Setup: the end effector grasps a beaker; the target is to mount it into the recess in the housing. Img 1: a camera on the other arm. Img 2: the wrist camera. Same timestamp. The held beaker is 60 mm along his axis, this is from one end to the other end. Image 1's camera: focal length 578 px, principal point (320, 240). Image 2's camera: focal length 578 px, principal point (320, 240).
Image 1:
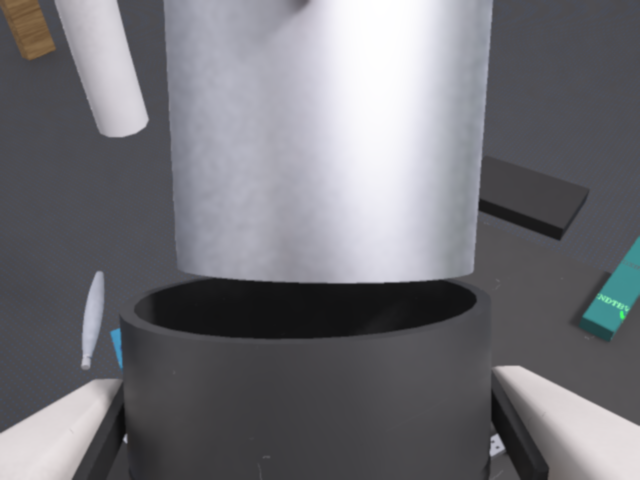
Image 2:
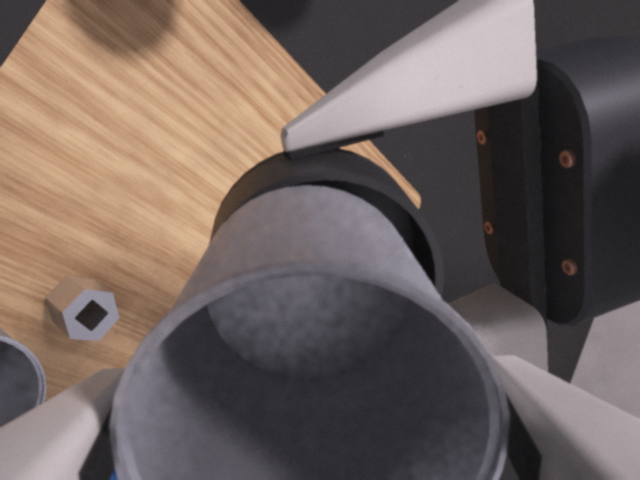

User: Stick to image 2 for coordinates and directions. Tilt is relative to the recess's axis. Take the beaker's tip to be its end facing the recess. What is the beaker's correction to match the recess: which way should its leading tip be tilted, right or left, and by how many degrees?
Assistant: Left, 3 degrees

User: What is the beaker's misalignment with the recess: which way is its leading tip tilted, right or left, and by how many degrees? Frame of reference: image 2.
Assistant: Right, 3 degrees

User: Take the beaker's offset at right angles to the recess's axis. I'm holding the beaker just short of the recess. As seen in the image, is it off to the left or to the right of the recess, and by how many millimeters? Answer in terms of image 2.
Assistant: To the left, 4.4 mm

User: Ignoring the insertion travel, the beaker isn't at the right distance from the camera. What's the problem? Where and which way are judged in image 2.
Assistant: It's too close to the camera.

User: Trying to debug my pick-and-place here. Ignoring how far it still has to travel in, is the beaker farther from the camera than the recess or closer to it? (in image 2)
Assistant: Closer

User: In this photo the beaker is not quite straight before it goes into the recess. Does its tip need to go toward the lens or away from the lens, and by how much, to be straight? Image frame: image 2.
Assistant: Toward the lens, 2°

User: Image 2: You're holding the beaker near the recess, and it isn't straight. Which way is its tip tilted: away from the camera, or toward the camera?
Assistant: away
